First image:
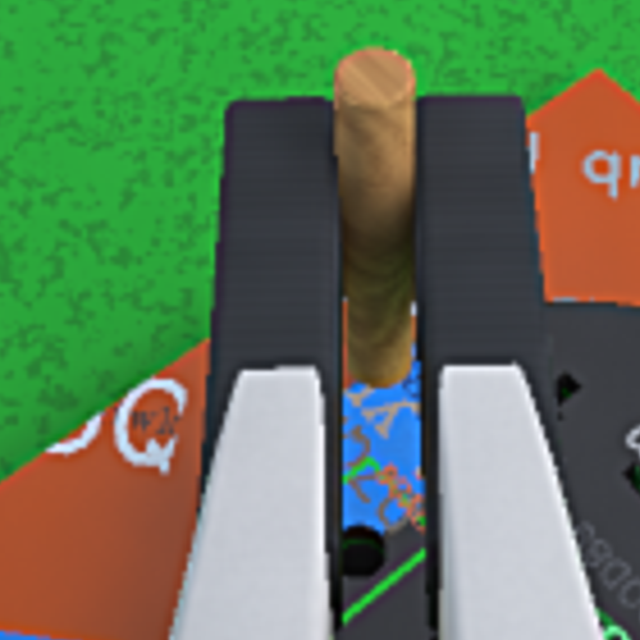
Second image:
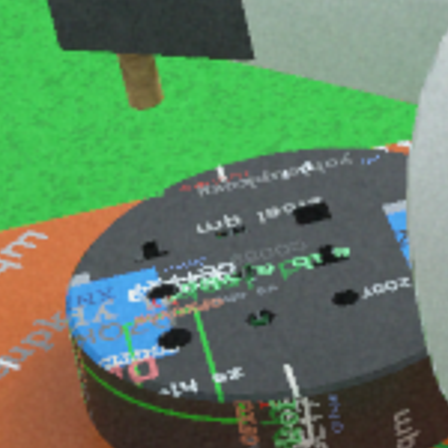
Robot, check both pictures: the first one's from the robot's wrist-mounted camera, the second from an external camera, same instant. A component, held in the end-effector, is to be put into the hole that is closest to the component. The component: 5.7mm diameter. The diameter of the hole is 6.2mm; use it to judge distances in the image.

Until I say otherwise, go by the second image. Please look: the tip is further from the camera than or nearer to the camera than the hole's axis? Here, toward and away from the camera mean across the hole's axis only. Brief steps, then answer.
The second image: tip at (146, 102), hole at (174, 338)
The first image: tip at (379, 362), hole at (359, 551)
Let g be the gap along the axis, d the offset away from the second image's camera, and s the offset to the right in the second image
s ≈ 2.5 mm
In the second image it looks 38.3 mm out along the axis: 0.83 g + 0.55 d = 38.3
In the first image it looks 2.6 mm across the axis (right is positive): 0.83 d + 0.55 s = 2.6
Solving: g = 45.2 mm, d = 1.5 mm
Final answer: Further
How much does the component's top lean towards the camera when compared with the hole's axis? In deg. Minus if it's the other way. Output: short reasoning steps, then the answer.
If it were straight, the component would be seen about 62° from end-on
It's seen about 64° from end-on
Its top leans 64 - 62 = 2° further from the camera, so its tip points nearer to the camera
Final answer: -2
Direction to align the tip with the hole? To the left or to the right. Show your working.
Tip at (146, 102), hole at (174, 338)
Gap along the axis ≈ 45.0 mm
Pushed straight in, it lands at (188, 330)
Its miss has a component of 15.2 px to the right
Scale that way ≈ 5.96 px/mm
Offset = 15.2 / 5.96 = 2.6 mm
Final answer: Left
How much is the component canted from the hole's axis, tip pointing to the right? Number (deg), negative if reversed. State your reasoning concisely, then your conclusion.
Tip at (146, 102)
10 mm back along its center line: (133, 48)
If it were straight, that would be at (137, 48)
The difference has a component of 3.3 px to the left
At about 6.3 px/mm, that's 3.3 / 6.3 = 0.5 mm
Its top leans asin(0.5 / 10) = 3° that way, so its tip points to the right
Final answer: +3
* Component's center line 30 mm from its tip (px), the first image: (375, 140)
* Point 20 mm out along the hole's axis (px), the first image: (355, 473)
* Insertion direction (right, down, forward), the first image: [0.02, 0.64, 0.77]
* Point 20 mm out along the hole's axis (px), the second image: (156, 239)
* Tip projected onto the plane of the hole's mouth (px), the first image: (383, 561)
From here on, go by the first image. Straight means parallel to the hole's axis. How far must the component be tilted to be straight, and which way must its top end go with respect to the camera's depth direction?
4 degrees, top end toward the camera
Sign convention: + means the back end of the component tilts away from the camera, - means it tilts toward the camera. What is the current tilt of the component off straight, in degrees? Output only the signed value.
+4
